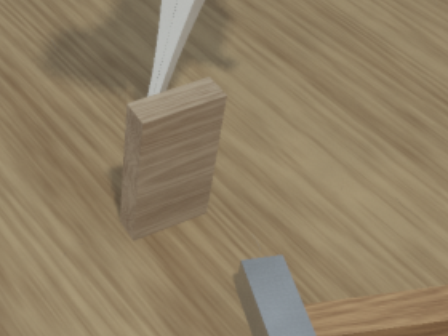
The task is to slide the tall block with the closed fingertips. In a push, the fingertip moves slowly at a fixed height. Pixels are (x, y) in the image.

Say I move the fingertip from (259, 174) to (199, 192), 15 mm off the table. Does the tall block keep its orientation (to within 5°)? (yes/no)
yes
